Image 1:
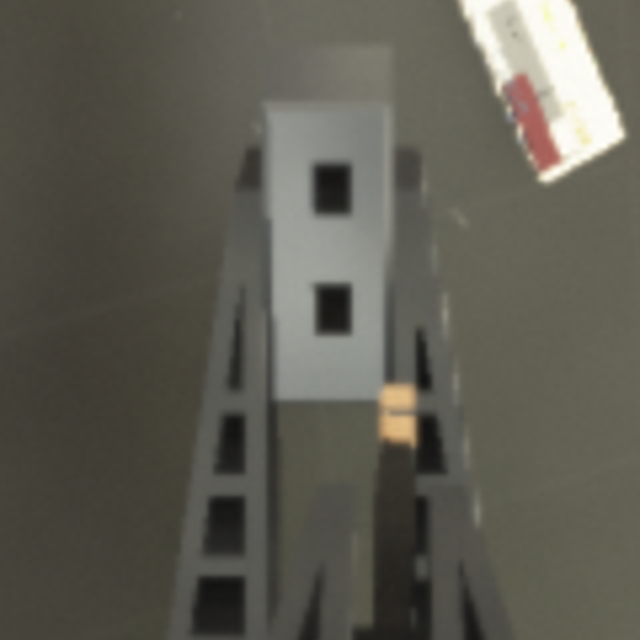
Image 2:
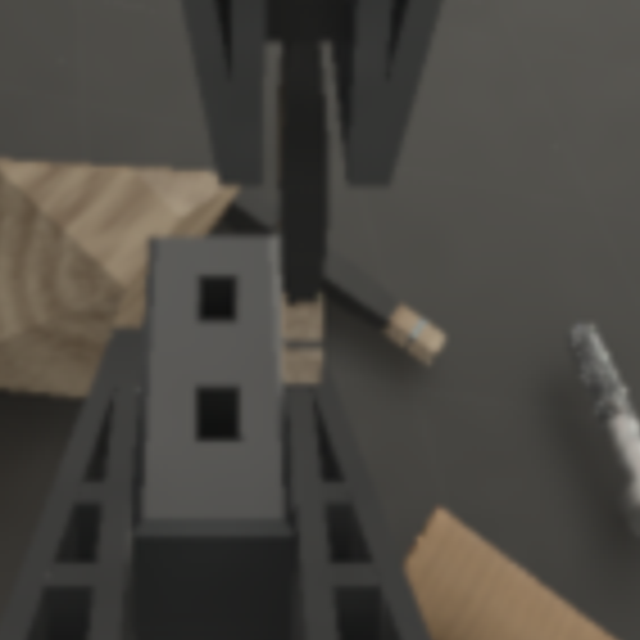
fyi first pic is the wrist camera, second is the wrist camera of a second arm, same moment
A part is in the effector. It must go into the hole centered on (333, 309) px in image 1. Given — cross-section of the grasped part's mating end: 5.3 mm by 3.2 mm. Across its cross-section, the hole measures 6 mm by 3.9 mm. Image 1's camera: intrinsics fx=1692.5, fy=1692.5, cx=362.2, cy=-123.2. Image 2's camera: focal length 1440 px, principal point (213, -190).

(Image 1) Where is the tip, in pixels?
(398, 407)
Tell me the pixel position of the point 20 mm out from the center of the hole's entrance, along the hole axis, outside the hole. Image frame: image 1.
(326, 419)
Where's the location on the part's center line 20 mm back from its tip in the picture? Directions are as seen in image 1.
(395, 536)
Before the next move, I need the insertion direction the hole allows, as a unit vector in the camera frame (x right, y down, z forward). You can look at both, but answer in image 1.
[0.02, -0.28, 0.96]
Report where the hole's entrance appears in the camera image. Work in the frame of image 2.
(218, 413)
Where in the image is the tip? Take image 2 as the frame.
(300, 360)
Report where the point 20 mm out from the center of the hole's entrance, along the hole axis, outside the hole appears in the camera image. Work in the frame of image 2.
(218, 249)
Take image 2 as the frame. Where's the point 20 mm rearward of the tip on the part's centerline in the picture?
(301, 179)
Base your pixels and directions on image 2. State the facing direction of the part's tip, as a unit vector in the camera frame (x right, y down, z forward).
[0.02, 0.90, 0.44]
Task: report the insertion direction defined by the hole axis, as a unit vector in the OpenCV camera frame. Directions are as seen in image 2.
[0.00, 0.90, 0.44]
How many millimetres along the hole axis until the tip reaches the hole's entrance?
11.5 mm
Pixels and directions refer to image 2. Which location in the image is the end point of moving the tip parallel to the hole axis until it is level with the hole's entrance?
(296, 453)
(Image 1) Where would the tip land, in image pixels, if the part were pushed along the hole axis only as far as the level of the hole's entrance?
(398, 345)
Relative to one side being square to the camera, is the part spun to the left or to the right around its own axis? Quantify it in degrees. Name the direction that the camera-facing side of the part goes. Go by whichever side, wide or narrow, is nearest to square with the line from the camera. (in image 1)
Can't tell exactly from this view: somewhere between 24 degrees left and 5 degrees right. A closer look or another angle would help.
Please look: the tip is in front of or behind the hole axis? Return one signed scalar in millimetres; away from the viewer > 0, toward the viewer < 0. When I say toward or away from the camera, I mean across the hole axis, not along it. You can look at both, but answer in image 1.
4.2
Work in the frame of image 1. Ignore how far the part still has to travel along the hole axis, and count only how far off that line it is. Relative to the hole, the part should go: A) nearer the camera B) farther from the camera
A
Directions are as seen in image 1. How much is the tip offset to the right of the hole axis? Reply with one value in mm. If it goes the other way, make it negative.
7.1
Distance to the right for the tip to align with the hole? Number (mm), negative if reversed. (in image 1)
-7.1
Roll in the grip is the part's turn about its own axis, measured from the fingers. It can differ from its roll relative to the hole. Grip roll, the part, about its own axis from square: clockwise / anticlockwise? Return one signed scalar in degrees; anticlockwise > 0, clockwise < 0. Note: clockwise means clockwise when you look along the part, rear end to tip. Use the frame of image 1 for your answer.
0
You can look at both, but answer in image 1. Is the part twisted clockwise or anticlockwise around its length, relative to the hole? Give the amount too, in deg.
0 degrees
